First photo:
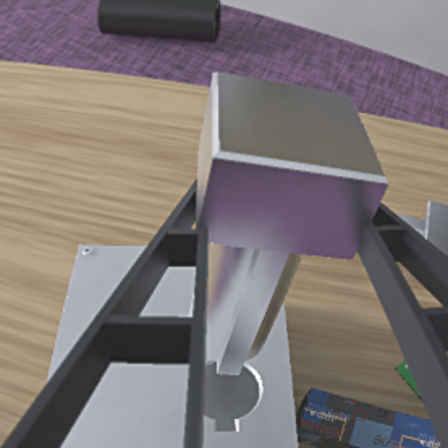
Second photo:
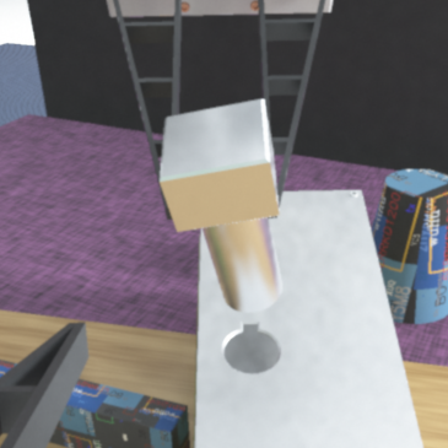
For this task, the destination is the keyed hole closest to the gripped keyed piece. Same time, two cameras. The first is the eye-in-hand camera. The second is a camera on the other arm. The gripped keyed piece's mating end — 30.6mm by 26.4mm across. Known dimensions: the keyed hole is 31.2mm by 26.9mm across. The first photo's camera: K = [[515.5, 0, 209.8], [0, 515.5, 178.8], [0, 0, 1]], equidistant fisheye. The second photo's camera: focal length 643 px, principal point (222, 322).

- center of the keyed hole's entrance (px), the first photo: (225, 388)
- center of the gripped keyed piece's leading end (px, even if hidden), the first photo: (226, 330)
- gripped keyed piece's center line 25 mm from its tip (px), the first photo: (243, 281)
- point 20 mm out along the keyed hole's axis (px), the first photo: (225, 363)
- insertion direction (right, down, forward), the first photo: [0.02, 0.77, 0.63]
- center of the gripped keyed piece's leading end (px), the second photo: (252, 290)
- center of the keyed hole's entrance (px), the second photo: (251, 350)
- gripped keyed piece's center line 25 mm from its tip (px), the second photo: (242, 250)
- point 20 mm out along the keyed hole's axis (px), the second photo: (252, 323)
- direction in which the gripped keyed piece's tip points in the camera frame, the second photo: [0.20, 0.62, 0.76]
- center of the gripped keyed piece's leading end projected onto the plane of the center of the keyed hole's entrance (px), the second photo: (251, 350)
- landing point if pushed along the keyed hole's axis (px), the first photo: (225, 388)
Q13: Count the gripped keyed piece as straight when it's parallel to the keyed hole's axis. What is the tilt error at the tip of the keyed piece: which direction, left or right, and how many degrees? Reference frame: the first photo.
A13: Left, 10.7°
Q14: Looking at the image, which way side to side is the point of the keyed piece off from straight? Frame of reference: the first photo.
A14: Left
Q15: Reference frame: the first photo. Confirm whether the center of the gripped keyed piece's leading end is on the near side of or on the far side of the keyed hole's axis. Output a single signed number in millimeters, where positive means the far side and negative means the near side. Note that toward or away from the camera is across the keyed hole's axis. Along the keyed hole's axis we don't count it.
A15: 0.0
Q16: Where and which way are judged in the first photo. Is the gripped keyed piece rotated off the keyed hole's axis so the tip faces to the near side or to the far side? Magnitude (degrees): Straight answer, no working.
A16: near side, 2.0 degrees
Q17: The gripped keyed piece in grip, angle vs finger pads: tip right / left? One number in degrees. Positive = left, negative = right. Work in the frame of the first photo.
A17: 10.8
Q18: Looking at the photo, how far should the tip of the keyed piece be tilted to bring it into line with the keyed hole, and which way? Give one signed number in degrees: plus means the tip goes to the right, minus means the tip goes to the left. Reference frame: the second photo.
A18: -10.7°
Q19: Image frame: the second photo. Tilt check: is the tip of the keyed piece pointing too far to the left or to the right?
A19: right
